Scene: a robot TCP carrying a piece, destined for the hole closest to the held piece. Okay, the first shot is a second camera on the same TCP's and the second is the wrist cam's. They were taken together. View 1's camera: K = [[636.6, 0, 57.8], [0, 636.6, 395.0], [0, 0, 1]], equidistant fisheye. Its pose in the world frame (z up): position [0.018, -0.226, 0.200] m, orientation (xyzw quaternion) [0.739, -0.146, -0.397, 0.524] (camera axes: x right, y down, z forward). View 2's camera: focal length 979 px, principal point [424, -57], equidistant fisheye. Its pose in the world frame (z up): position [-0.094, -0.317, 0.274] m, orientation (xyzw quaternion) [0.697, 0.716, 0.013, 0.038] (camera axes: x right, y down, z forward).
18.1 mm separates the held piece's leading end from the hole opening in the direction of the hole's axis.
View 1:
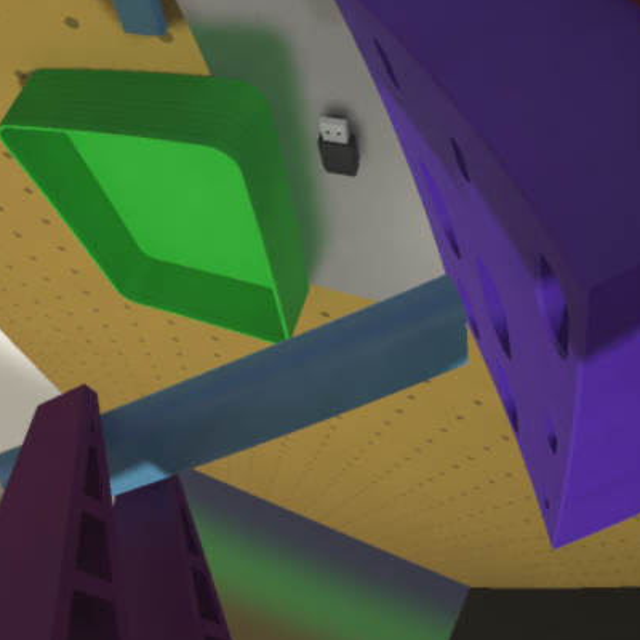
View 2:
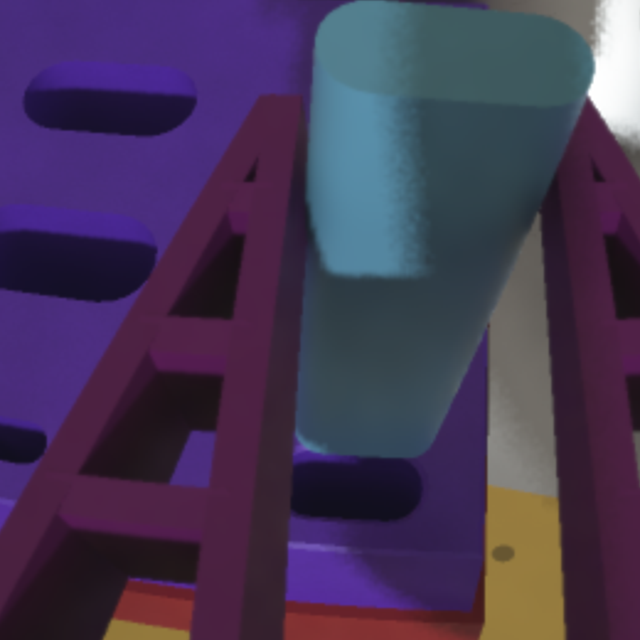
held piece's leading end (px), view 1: [456, 321]
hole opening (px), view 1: [551, 307]
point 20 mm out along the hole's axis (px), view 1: [456, 349]
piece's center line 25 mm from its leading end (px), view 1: [332, 371]
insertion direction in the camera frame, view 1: [0.77, -0.36, -0.52]
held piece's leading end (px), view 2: [364, 428]
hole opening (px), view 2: [348, 483]
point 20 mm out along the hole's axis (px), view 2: [340, 443]
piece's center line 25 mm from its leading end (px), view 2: [379, 371]
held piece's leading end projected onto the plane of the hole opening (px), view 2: [370, 466]
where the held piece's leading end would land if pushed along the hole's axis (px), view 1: [542, 282]
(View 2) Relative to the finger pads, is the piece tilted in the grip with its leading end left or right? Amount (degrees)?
7° left
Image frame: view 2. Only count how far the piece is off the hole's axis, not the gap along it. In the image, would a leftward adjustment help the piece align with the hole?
Yes
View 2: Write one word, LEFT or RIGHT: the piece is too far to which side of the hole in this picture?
RIGHT
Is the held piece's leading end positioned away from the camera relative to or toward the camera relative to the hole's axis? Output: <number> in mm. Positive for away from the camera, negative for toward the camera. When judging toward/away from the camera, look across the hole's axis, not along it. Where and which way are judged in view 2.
2.6
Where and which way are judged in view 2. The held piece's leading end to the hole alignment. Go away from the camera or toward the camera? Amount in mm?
2.6 mm toward
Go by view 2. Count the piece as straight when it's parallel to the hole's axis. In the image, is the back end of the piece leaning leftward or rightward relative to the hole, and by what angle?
Rightward, 6°
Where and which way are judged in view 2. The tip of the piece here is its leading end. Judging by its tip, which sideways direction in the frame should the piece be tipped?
Right
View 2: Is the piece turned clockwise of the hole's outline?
No.
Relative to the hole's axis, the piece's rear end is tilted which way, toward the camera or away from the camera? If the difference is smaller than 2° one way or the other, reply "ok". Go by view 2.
toward
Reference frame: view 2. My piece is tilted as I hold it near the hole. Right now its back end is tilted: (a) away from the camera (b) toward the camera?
b
